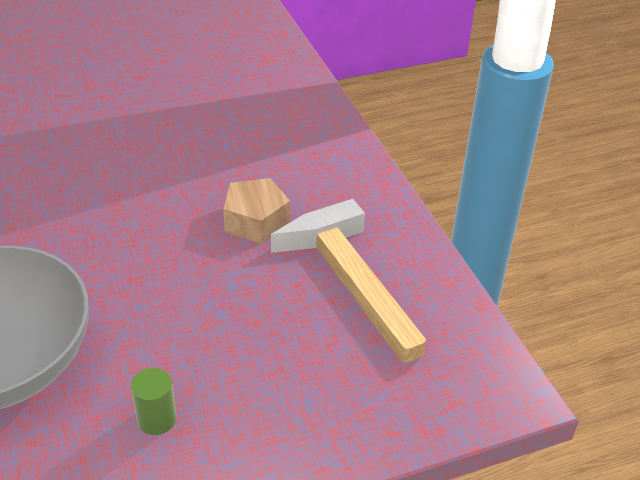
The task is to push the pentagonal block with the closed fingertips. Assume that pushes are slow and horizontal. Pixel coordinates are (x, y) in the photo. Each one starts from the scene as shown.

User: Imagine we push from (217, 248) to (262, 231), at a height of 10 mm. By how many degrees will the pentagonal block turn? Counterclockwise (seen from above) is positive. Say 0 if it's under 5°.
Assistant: 24

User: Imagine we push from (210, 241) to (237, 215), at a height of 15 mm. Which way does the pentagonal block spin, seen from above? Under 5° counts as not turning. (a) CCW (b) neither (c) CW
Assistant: c

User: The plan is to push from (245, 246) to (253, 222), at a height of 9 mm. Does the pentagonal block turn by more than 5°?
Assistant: No.
